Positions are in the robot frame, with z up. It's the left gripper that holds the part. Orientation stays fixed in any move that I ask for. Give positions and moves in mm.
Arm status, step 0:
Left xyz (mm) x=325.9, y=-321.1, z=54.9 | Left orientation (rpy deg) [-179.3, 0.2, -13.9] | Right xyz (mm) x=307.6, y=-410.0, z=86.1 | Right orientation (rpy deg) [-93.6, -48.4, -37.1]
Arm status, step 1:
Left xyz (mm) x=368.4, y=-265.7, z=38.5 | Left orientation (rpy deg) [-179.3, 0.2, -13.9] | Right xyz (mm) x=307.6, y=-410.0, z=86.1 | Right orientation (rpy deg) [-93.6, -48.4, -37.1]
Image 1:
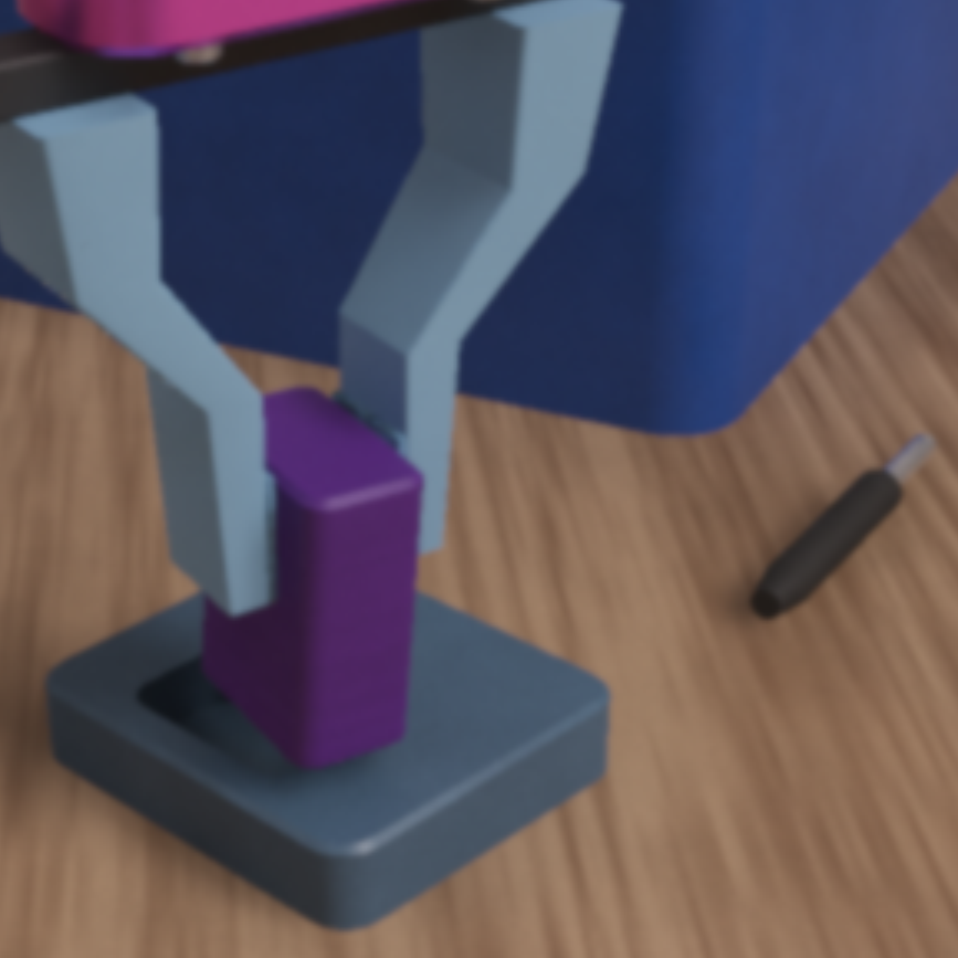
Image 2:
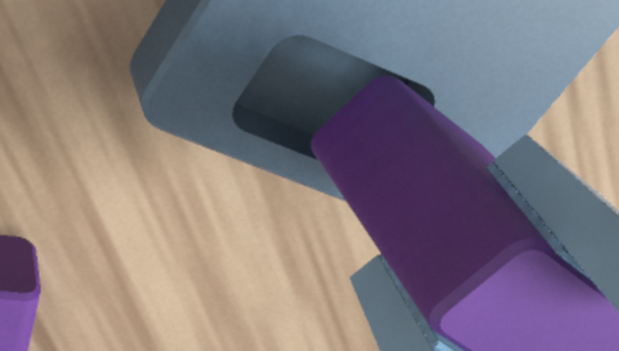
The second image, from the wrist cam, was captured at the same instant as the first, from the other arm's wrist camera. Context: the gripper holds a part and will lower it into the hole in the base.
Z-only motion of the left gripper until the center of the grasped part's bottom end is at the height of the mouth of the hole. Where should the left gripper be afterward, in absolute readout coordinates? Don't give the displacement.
x=368.4, y=-265.7, z=33.5
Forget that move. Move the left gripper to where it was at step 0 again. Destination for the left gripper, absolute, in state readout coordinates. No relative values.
x=325.9, y=-321.1, z=54.9
